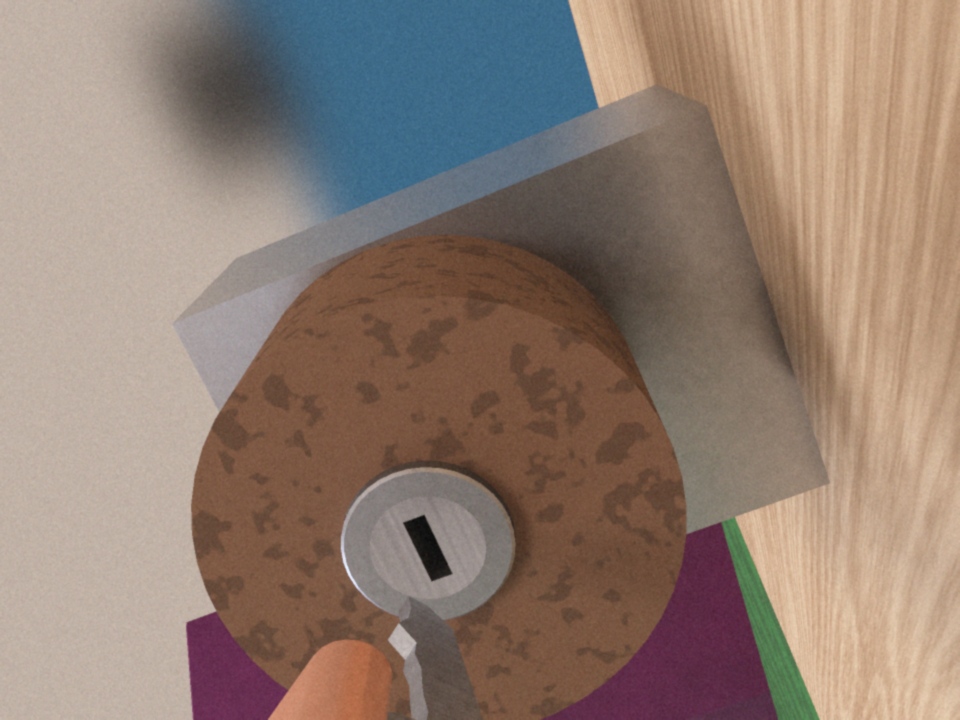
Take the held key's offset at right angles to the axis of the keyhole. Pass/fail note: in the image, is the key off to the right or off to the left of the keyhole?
Off to the left
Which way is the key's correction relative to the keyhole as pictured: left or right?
Right
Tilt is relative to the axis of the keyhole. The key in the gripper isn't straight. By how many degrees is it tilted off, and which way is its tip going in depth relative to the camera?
6°, tip away from the camera
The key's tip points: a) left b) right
a
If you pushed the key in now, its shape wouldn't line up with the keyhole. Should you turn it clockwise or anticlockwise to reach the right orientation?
Turn it clockwise.
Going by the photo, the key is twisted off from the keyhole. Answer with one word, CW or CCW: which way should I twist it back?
CW
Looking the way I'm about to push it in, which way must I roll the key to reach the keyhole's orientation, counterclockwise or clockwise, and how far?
Clockwise, 34°.
